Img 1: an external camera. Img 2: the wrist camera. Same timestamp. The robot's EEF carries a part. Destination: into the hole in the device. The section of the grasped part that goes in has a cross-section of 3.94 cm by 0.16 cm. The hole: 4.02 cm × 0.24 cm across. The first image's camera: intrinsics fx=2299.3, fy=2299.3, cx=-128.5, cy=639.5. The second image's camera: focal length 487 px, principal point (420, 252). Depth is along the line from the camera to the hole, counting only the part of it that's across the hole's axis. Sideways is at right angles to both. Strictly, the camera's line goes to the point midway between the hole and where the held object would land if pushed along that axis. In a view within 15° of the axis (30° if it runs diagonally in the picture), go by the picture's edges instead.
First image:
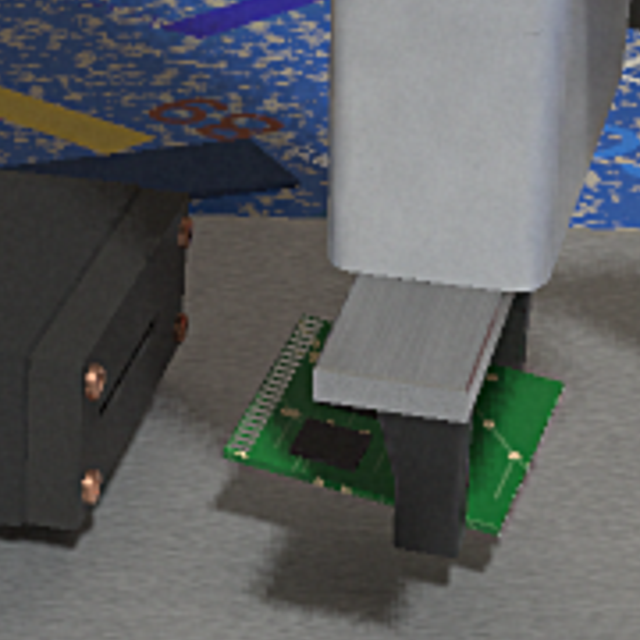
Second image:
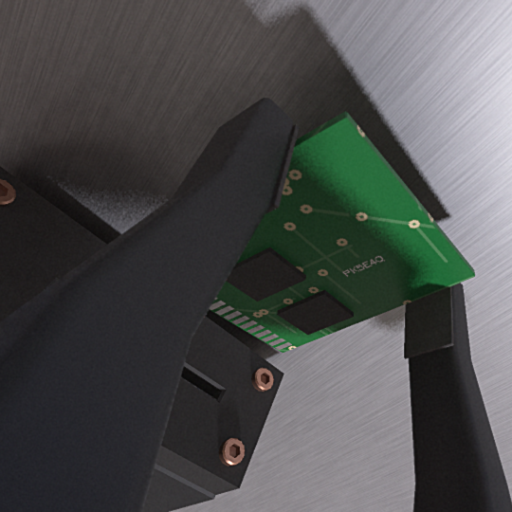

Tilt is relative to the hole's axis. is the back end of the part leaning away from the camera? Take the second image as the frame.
yes
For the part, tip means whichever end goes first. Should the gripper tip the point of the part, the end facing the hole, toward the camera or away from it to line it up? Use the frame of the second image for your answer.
Away from it
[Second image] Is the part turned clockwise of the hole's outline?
No.
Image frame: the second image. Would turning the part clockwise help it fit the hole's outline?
Yes.
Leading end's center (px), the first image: (263, 384)
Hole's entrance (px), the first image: (129, 367)
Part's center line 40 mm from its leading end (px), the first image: (498, 447)
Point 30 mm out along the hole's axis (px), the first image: (305, 389)
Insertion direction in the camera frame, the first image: [-0.94, -0.16, 0.29]
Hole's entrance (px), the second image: (144, 345)
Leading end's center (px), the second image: (209, 306)
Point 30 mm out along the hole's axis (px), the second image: (233, 292)
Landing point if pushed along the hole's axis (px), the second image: (144, 345)
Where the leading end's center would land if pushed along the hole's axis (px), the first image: (129, 367)
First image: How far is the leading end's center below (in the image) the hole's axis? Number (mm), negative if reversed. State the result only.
0.0
